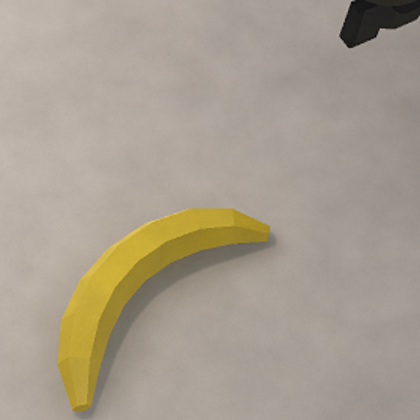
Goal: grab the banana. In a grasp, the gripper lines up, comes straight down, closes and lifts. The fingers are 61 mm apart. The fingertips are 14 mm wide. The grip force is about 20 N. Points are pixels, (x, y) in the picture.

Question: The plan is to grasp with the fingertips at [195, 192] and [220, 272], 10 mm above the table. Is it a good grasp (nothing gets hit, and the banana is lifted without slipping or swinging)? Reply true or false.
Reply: true
